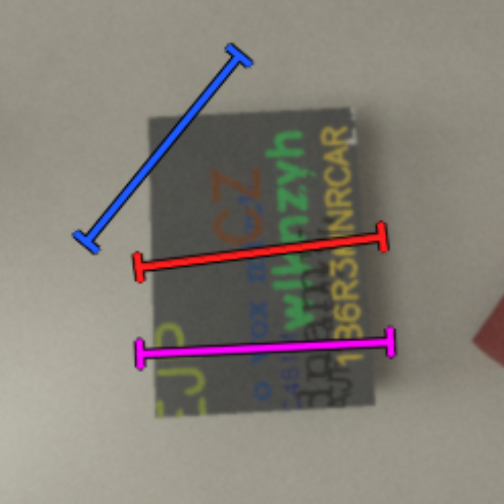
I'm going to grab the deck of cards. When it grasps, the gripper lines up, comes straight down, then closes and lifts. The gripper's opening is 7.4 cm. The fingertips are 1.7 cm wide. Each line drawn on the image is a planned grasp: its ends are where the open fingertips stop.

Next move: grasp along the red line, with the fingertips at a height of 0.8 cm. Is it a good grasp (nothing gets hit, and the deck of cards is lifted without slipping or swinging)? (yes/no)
yes
